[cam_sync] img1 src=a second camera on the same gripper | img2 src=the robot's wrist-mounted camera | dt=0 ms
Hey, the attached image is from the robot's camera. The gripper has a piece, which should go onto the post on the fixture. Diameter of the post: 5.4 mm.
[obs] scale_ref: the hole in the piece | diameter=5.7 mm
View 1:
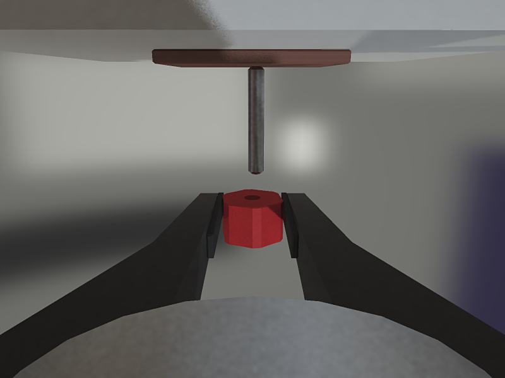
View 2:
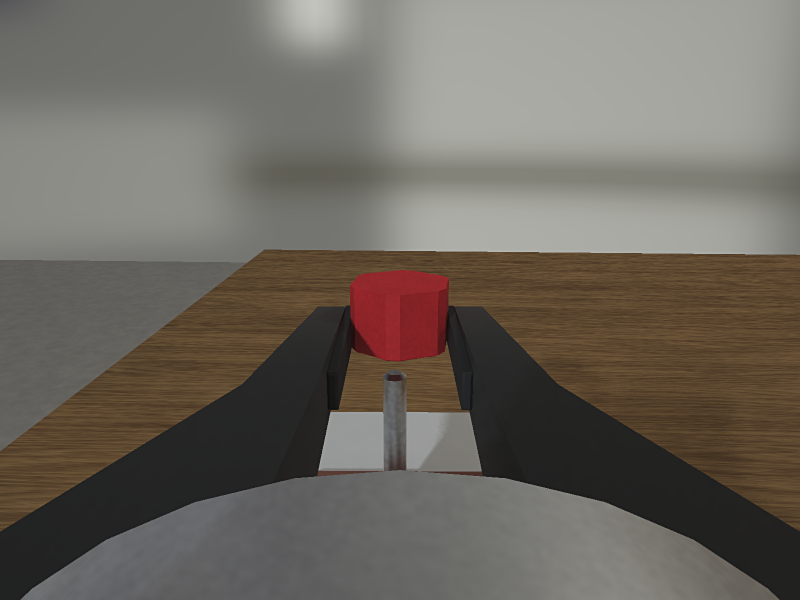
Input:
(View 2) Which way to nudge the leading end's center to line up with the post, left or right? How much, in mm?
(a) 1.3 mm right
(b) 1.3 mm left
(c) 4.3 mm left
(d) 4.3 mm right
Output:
b
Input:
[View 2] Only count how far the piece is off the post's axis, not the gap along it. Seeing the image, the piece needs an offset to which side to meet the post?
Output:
The left
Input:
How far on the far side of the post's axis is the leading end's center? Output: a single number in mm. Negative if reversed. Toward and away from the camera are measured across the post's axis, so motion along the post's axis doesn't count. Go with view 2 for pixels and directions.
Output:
-2.8
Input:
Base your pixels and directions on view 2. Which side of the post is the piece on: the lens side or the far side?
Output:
the lens side
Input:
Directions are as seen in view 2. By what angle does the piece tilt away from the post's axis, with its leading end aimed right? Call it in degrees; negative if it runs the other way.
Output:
0
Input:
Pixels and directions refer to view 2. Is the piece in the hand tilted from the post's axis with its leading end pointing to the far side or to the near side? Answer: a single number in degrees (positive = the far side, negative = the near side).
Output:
0
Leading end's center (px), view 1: (252, 197)
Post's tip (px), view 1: (255, 173)
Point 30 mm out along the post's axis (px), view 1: (255, 253)
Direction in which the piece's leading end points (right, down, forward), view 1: [0.00, -0.96, -0.27]
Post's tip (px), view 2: (394, 372)
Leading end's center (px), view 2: (400, 343)
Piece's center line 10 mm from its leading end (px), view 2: (400, 299)
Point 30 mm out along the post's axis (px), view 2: (394, 241)
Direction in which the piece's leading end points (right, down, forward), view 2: [0.00, 0.96, 0.27]
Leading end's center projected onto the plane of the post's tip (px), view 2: (400, 377)
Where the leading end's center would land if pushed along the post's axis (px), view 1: (252, 175)
